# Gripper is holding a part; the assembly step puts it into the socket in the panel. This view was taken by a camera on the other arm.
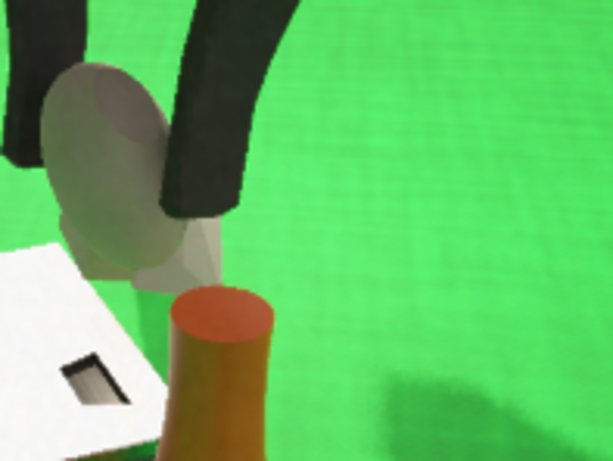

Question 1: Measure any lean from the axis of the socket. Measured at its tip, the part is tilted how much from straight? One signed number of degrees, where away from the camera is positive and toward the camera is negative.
+18°
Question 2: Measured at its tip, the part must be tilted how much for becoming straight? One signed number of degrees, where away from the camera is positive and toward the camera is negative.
-18°
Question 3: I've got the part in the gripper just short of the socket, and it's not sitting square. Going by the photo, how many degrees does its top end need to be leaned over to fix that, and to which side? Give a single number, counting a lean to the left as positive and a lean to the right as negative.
8°
